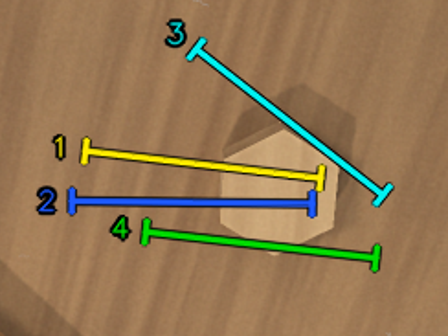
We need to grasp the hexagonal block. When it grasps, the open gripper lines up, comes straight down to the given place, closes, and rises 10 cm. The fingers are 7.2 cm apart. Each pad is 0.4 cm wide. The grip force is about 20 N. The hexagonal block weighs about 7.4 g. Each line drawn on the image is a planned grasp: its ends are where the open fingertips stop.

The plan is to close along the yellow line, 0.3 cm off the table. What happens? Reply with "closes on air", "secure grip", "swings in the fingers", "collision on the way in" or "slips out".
collision on the way in
